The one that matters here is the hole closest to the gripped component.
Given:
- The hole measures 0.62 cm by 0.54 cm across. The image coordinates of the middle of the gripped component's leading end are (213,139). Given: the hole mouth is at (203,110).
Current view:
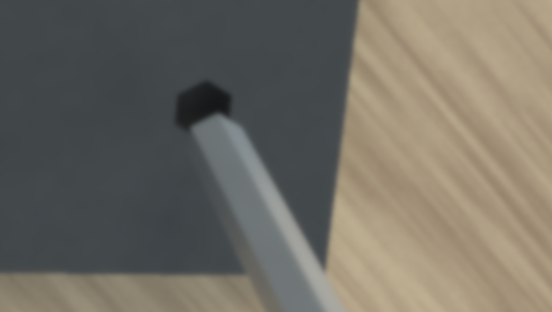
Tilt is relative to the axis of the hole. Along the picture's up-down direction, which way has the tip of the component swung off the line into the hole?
Upward

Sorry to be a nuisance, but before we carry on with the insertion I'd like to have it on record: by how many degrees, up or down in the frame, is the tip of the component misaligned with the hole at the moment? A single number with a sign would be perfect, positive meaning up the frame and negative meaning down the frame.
+6°

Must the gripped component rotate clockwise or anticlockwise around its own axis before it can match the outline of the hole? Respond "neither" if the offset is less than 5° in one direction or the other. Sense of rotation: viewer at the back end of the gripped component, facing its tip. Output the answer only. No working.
neither
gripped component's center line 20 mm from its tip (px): (265,237)
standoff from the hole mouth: 0.95 cm
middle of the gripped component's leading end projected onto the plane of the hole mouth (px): (191,109)
